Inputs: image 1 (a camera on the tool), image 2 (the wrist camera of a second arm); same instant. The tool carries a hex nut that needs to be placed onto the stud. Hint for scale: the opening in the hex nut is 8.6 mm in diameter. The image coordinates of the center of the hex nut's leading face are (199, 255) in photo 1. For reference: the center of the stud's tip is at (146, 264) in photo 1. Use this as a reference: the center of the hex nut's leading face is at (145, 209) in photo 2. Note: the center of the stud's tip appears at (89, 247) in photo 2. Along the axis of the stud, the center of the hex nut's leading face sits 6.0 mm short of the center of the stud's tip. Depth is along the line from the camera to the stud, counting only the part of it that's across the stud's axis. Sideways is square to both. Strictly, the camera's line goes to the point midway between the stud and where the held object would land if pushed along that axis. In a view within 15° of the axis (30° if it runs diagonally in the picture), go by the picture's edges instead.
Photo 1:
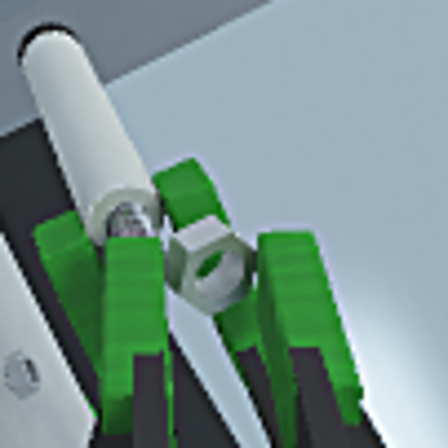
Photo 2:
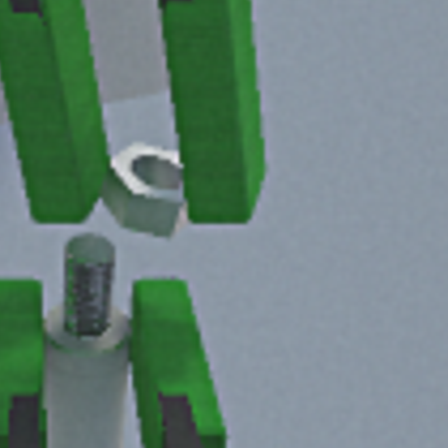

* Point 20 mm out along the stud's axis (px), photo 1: (177, 333)
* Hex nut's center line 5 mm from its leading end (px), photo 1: (214, 269)
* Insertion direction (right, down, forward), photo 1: [-0.22, -0.46, 0.86]
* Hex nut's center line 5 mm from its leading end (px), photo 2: (154, 182)
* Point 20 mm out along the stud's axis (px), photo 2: (94, 133)
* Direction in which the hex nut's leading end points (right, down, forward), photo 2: [-0.20, 0.76, 0.61]
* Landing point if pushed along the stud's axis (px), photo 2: (143, 241)
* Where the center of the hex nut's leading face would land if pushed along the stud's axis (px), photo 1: (189, 237)
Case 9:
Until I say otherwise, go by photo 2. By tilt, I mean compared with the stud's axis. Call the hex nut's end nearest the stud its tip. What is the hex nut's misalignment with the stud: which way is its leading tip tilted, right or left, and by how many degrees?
Left, 12 degrees
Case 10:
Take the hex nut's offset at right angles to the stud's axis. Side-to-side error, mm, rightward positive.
8.1 mm
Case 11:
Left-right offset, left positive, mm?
-8.1 mm
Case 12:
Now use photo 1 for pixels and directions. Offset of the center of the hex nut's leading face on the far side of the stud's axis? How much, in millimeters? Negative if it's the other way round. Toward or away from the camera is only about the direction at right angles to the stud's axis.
-1.1
